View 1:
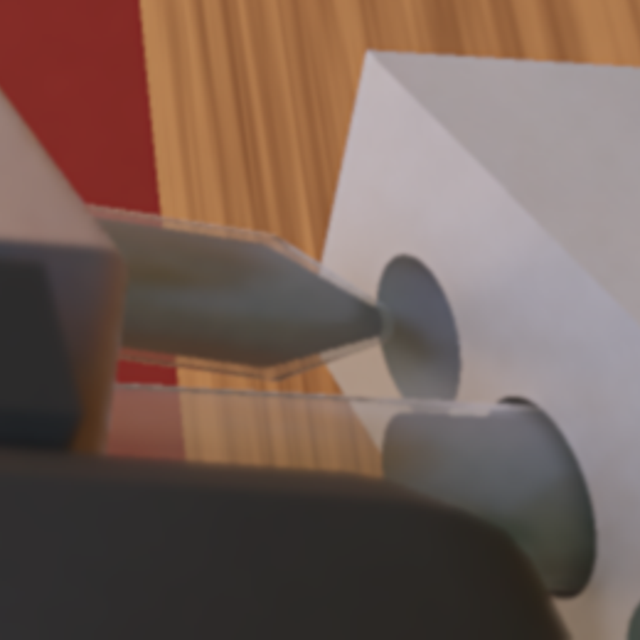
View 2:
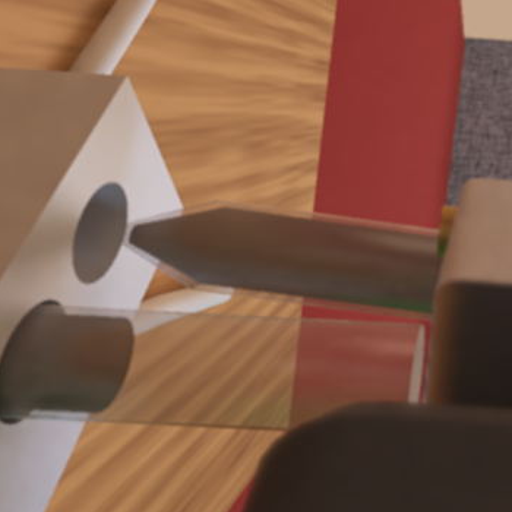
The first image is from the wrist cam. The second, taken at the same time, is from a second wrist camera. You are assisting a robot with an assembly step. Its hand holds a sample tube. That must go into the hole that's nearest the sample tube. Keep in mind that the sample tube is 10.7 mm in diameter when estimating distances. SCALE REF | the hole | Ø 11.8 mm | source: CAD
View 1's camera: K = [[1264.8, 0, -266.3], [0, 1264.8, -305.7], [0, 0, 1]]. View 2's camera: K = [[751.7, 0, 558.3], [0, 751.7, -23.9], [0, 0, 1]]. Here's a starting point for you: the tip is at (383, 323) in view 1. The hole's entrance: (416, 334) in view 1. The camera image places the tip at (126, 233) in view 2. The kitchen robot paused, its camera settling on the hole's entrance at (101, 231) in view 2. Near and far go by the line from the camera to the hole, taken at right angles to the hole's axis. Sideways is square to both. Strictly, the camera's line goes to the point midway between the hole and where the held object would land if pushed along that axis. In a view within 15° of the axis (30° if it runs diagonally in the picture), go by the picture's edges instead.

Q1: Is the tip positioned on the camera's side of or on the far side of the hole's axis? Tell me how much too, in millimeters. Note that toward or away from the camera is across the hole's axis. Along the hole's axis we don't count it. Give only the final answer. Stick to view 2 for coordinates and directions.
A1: Far side, 0.7 mm

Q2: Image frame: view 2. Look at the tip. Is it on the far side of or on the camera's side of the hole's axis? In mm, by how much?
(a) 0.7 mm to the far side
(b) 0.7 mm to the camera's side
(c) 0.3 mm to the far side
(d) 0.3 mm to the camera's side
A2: a

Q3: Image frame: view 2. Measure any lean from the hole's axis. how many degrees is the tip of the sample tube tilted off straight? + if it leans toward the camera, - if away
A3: +5°

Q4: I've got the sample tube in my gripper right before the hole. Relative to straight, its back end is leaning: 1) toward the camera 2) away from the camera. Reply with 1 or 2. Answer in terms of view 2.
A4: 2

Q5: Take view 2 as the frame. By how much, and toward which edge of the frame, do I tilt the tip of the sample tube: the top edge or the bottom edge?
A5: 4° toward the bottom edge
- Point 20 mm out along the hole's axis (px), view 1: (170, 320)
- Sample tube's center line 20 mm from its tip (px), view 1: (145, 286)
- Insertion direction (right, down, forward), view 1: [1.00, 0.07, 0.03]
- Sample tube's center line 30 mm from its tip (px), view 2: (372, 266)
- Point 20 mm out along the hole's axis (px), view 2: (268, 241)
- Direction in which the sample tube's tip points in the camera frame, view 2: [-0.98, -0.17, -0.10]
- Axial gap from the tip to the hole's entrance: 2.6 mm
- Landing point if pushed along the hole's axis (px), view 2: (104, 232)
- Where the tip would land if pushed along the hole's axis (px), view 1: (415, 324)

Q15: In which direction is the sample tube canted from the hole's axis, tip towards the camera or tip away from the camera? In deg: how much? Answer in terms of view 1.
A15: Away, 5°

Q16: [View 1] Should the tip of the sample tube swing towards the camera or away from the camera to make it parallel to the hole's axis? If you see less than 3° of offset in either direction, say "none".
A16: Towards
